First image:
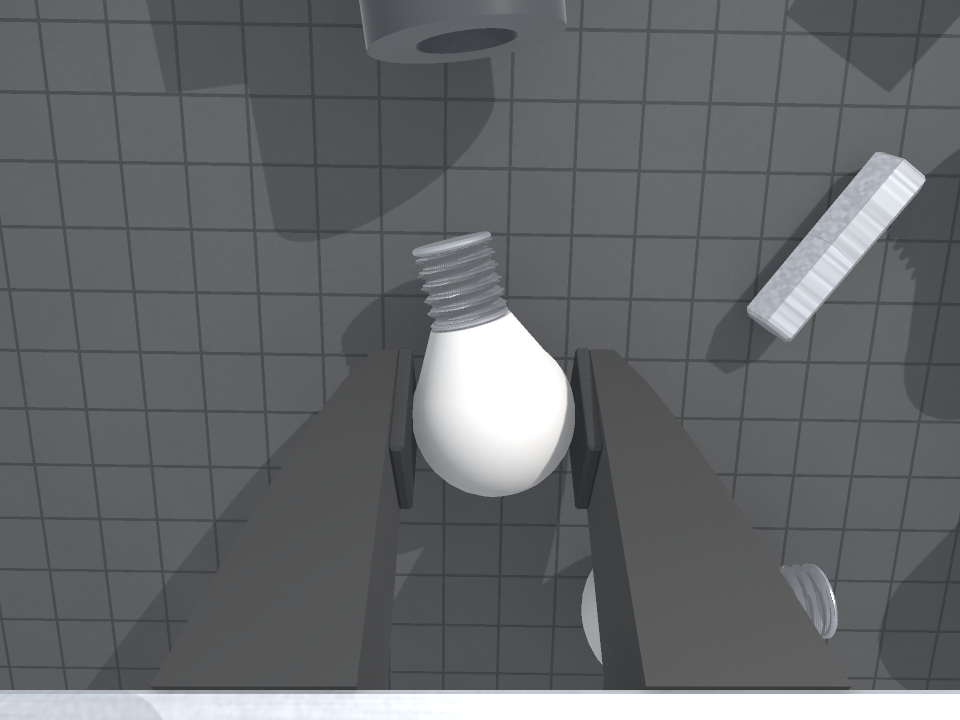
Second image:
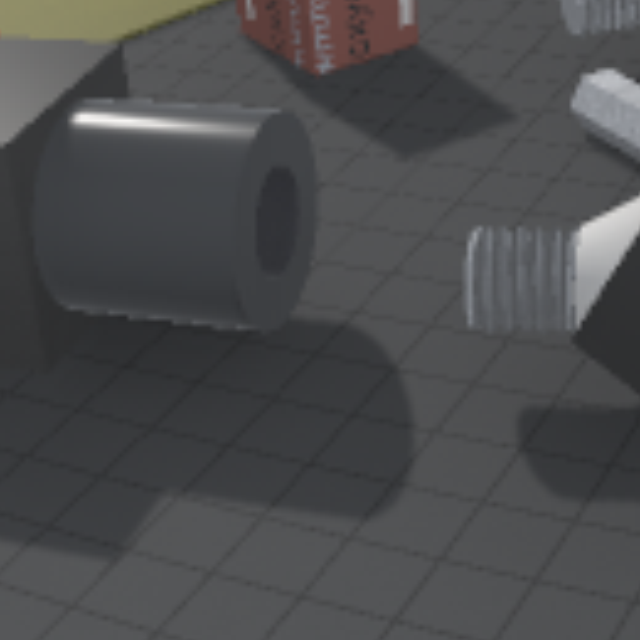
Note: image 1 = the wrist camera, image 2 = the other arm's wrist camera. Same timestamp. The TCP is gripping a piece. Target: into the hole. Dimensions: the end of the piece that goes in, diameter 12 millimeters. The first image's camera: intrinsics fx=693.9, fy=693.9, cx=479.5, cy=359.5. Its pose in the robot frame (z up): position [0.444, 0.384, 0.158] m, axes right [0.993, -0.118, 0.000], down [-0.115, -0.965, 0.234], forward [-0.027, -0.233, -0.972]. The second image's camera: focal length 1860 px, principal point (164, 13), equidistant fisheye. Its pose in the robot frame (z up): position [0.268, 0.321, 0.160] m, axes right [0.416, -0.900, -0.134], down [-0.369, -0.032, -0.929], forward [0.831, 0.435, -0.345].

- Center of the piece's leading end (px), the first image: (450, 240)
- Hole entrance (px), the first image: (466, 41)
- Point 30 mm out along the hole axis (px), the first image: (492, 269)
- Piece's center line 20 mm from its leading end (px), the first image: (483, 372)
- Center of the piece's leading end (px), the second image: (473, 278)
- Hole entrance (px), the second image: (277, 220)
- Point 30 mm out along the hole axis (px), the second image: (525, 240)
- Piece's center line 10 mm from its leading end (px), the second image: (563, 280)
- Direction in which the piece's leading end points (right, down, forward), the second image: [-0.94, 0.01, 0.34]
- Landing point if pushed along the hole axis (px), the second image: (262, 260)
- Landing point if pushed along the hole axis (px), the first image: (426, 50)
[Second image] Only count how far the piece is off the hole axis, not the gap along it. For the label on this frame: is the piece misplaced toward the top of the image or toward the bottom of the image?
Bottom
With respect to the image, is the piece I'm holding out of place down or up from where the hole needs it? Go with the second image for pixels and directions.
down
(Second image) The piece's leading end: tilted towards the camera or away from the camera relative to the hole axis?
Towards
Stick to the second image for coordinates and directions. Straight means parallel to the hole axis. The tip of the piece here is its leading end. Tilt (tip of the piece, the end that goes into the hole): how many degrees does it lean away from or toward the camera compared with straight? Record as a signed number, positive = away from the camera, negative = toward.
-6°
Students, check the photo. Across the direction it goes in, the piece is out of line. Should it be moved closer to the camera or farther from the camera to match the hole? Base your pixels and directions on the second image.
Farther
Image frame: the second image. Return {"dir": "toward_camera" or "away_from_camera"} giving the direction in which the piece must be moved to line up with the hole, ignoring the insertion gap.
{"dir": "away_from_camera"}
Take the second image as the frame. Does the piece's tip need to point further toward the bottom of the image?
No
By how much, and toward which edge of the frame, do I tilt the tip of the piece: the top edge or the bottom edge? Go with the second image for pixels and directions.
3° toward the top edge
